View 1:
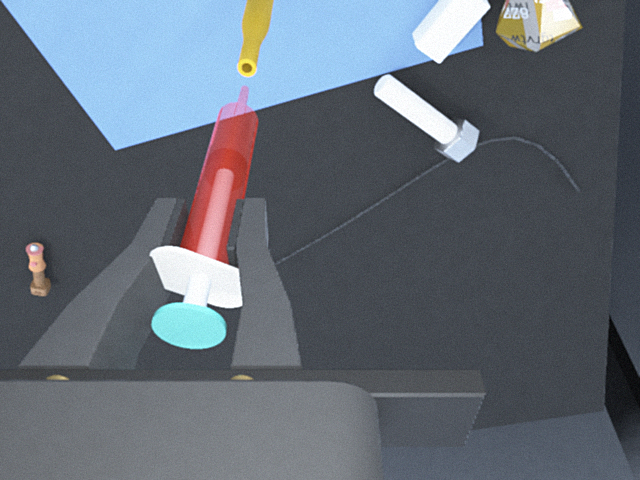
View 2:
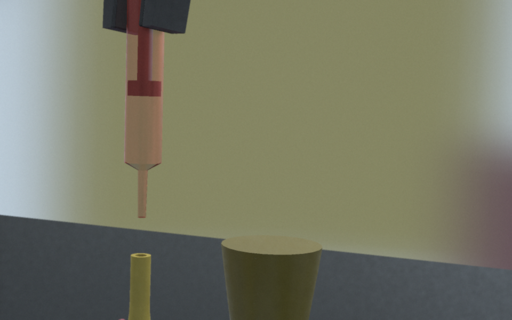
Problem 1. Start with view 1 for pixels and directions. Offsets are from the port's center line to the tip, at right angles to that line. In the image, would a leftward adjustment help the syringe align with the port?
Yes
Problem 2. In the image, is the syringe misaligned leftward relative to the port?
No
